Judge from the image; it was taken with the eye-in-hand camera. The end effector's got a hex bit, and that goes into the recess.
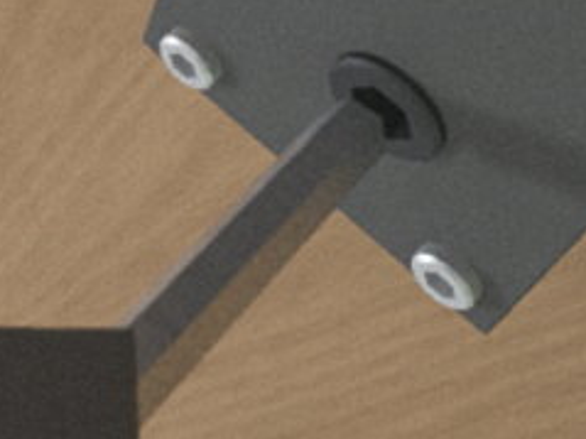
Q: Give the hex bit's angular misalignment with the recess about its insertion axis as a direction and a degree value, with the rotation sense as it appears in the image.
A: anticlockwise 9 deg

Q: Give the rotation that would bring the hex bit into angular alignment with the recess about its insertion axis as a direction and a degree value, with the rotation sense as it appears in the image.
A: clockwise 9 deg

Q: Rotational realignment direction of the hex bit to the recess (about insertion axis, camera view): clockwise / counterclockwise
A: clockwise

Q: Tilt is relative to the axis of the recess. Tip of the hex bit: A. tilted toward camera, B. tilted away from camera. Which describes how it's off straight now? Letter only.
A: B

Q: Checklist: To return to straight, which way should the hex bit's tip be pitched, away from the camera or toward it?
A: The tip should be pitched 23° toward the camera.

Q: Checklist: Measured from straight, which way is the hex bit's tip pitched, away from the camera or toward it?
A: The tip is pitched 23° away from the camera.

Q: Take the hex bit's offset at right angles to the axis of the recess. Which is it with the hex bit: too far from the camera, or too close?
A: Too close to the camera, 1.6 mm.
